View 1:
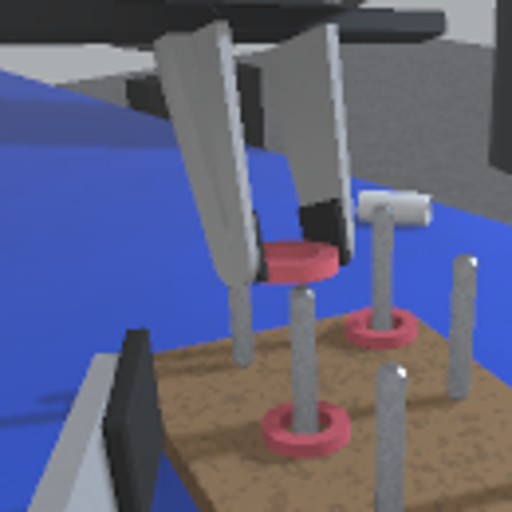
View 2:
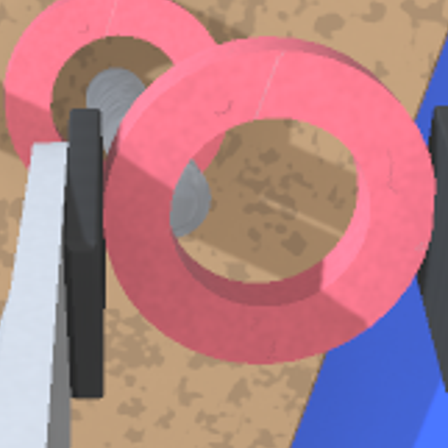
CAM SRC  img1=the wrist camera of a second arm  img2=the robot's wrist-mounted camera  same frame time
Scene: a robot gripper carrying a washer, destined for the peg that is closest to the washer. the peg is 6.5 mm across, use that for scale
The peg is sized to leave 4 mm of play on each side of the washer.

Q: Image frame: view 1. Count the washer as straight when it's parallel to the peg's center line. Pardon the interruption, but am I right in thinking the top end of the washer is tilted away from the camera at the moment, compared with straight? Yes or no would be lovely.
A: Yes

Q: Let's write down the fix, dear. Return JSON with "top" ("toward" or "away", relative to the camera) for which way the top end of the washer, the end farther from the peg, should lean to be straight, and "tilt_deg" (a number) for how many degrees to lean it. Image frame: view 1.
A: {"top": "toward", "tilt_deg": 6}

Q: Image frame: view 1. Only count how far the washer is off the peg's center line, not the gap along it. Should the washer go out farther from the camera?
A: Yes

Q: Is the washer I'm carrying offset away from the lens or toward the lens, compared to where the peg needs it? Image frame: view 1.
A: It's offset toward the lens.
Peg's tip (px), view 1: (301, 287)
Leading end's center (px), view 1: (289, 270)
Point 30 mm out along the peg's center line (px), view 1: (297, 167)
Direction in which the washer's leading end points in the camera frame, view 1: [0.01, 0.91, 0.42]
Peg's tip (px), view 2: (173, 204)
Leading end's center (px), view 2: (262, 194)
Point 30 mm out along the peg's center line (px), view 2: (249, 345)
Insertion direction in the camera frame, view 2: [-0.14, -0.32, 0.94]
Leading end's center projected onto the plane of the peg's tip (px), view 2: (244, 171)
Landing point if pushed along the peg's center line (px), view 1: (290, 296)

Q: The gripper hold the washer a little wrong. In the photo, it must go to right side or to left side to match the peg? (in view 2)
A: Left side

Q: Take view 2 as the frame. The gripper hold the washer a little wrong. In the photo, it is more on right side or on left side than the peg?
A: Right side
